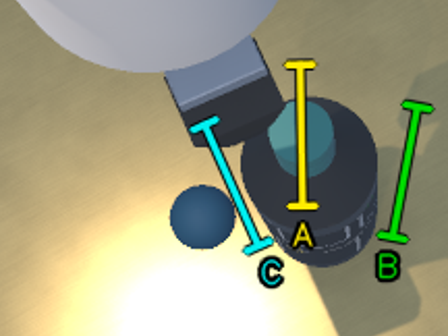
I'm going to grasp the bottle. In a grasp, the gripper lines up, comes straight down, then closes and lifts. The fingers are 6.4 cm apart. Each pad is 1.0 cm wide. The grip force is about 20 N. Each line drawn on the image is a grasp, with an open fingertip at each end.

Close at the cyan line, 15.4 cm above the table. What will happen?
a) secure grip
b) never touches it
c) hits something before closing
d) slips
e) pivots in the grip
b
